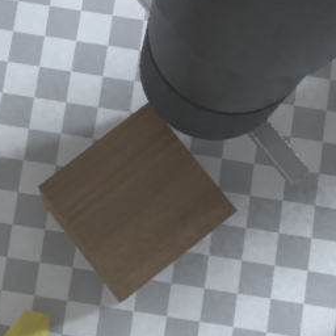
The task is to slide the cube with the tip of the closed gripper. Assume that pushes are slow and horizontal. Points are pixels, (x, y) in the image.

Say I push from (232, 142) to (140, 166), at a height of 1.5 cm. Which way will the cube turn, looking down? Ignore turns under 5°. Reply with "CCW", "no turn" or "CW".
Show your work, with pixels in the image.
In the image, it goes mostly left.
The center of mass is at (133, 207). Projected to the push's height, it's at (131, 211).
The push's line passes above the center of mass.
Pushing left, above the center of mass, turns it counterclockwise.
Answer: CCW
